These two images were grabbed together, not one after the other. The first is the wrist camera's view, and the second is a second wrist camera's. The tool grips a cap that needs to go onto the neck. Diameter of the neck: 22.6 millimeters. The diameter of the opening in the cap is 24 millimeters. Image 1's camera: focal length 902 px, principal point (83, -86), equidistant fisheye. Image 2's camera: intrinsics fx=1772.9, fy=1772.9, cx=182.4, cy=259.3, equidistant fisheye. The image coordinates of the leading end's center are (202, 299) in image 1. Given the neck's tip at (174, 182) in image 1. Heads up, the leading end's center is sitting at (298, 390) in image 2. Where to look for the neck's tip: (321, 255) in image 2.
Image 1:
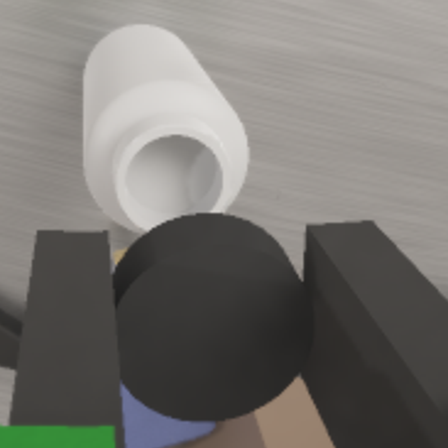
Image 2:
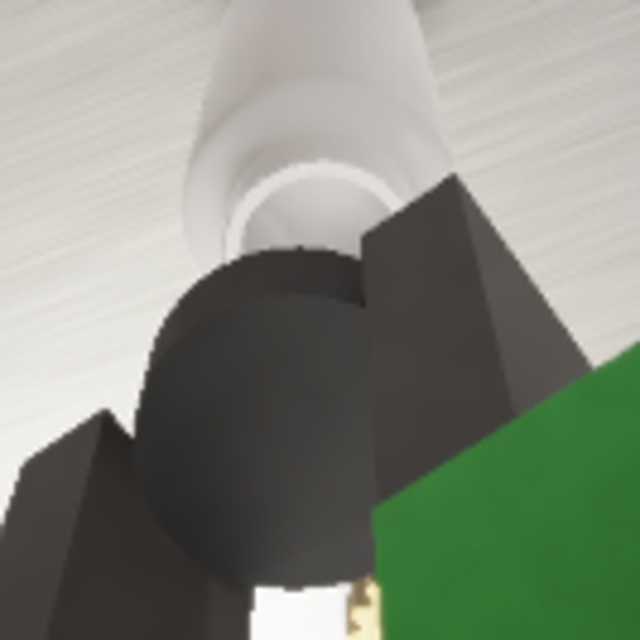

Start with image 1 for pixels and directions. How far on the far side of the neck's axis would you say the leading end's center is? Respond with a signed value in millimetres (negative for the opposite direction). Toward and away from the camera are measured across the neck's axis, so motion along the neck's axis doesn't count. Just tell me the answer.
3.6
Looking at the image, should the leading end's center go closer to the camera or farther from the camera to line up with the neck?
Closer
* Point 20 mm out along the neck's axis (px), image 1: (185, 217)
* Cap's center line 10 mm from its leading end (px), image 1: (211, 330)
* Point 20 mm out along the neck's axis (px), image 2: (321, 321)
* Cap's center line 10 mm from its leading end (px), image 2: (295, 437)
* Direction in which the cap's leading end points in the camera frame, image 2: [0.08, -0.33, 0.94]
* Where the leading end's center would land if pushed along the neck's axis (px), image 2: (302, 227)
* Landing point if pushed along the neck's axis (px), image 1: (172, 201)
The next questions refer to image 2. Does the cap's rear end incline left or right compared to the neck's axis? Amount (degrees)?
0°
